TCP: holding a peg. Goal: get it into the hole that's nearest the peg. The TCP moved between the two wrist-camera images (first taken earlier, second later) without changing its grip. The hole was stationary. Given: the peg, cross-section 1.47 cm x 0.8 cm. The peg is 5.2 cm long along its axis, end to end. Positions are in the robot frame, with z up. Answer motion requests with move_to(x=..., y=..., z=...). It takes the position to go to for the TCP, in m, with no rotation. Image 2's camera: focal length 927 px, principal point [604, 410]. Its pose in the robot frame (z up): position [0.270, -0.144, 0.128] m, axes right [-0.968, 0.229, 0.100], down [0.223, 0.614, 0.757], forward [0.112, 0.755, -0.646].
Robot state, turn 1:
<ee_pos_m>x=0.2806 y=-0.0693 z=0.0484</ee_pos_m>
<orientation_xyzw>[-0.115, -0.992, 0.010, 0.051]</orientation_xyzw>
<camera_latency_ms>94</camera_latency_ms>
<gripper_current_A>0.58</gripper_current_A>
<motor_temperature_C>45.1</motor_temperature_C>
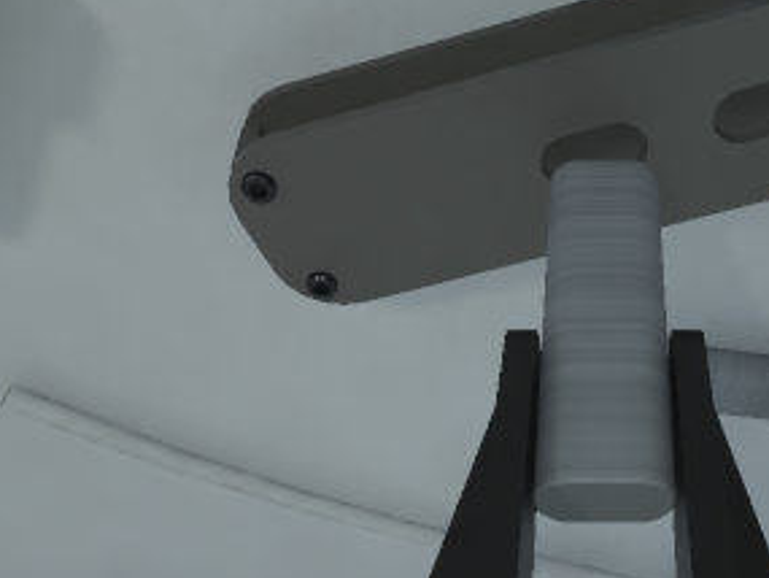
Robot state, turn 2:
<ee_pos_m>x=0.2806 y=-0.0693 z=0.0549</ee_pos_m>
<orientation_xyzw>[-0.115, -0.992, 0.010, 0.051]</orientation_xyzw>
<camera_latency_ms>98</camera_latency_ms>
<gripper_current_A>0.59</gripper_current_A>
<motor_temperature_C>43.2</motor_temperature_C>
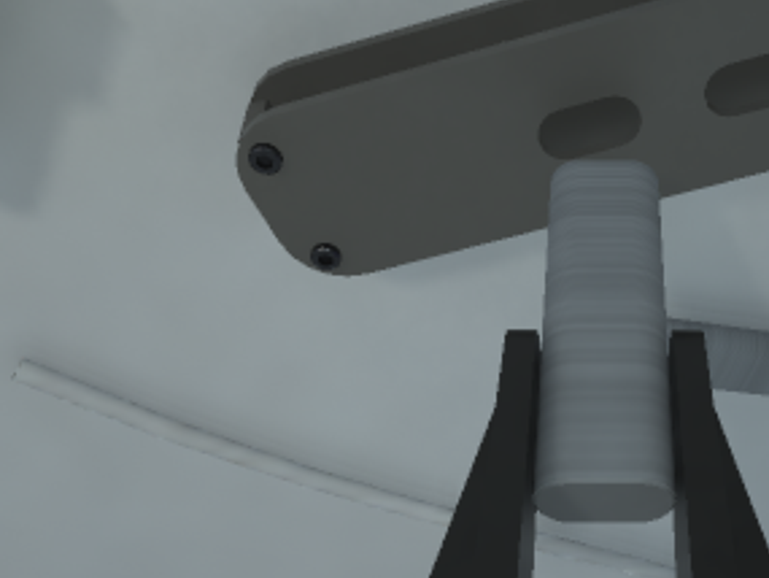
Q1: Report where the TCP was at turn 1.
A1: x=0.2806 y=-0.0693 z=0.0484
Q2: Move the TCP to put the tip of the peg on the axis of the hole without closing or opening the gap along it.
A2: move_to(x=0.2811, y=-0.0721, z=0.0549)
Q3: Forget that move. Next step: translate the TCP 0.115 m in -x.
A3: move_to(x=0.1656, y=-0.0693, z=0.0549)
